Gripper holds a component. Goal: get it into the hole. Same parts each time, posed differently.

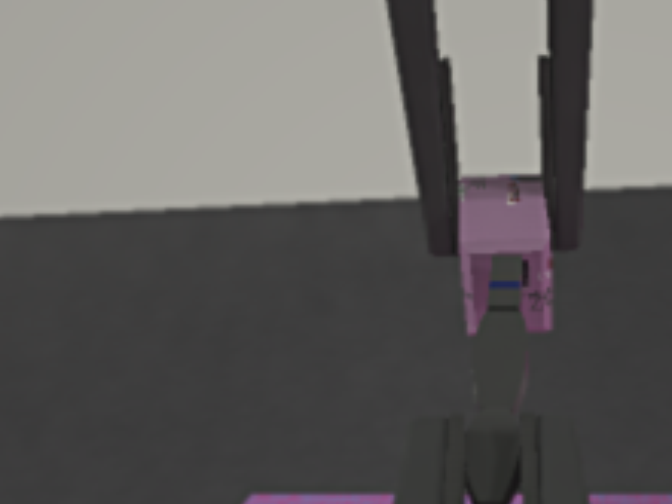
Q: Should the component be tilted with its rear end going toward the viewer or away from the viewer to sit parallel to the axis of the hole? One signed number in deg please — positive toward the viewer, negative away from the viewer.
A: +1
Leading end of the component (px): (507, 267)

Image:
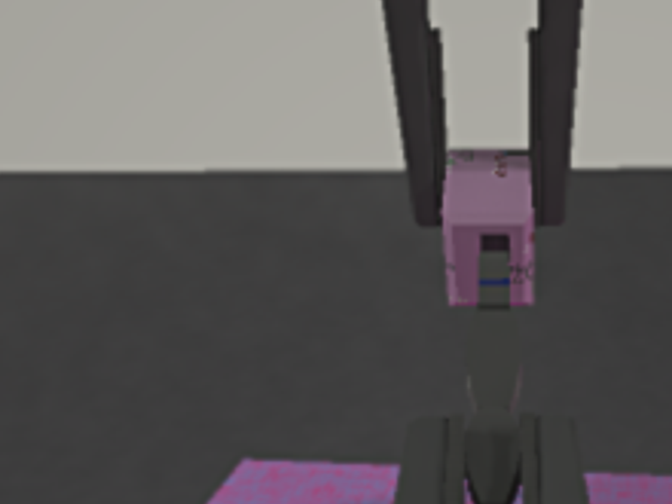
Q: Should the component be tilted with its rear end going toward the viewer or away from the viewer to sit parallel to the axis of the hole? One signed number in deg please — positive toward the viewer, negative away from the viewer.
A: 0
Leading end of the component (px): (494, 264)

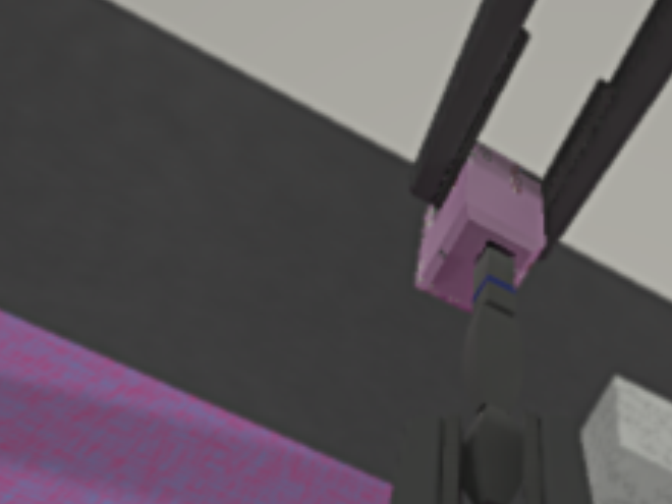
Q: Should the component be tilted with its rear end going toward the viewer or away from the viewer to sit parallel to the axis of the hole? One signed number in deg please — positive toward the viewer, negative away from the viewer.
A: 0
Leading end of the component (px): (494, 264)
